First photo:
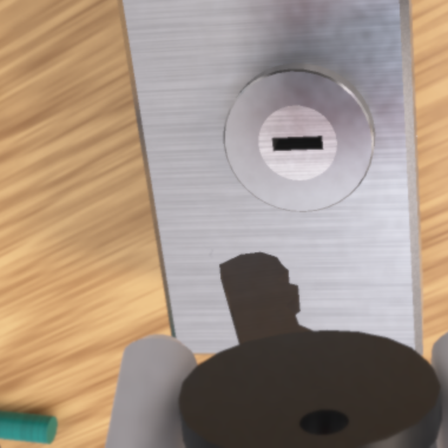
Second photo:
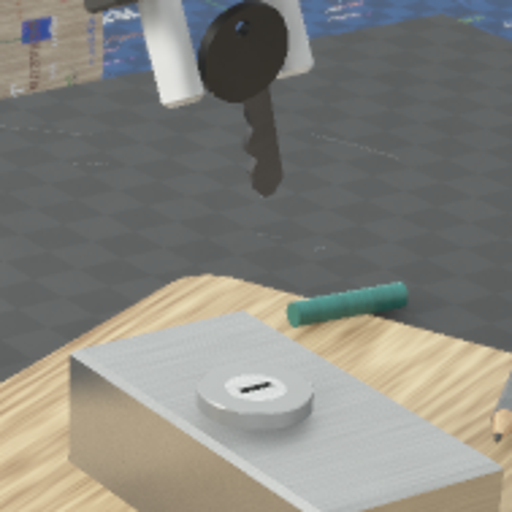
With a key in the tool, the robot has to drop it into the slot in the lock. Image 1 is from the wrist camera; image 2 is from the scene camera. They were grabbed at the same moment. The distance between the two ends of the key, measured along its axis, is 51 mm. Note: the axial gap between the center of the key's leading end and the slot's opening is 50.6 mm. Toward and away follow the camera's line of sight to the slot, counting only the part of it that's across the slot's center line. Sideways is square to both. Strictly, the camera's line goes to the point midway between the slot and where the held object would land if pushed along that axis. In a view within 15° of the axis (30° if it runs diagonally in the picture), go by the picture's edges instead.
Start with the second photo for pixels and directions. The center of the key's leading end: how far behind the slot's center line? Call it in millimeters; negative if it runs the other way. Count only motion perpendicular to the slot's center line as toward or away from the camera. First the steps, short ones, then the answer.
The second photo: tip at (267, 193), slot at (255, 387)
The first photo: tip at (251, 260), slot at (297, 143)
Let g be the gap along the axis, d the offset away from the second photo's camera, and s the offset to the right in the second photo
s ≈ 0.3 mm
In the second photo it looks 45.3 mm out along the axis: 0.91 g + 0.42 d = 45.3
In the first photo it looks 16.8 mm out along the axis: 0.36 g + 0.91 d - 0.19 s = 16.8
Solving: g = 50.4 mm, d = -1.4 mm
Final answer: -1.4
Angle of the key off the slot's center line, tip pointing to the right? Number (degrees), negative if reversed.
10
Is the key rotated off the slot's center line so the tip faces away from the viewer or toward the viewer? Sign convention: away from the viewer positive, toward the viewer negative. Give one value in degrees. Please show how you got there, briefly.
If it were straight, the key would be seen about 70° from end-on
It's seen about 52° from end-on
Its tail end leans 70 - 52 = 18° toward the viewer, so its tip points away from the viewer
Final answer: 18
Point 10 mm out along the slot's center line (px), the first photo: (290, 162)
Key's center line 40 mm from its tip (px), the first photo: (309, 400)
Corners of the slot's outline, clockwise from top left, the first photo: (271, 137), (322, 135), (323, 149), (273, 151)
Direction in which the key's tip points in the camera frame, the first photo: [-0.18, -0.20, 0.96]
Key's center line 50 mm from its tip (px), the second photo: (237, 13)
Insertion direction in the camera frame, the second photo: [-0.04, 0.85, 0.53]
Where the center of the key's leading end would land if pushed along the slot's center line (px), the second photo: (256, 390)
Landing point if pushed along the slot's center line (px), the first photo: (300, 136)
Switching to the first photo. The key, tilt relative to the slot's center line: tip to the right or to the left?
Left
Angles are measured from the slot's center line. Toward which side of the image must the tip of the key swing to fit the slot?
Right
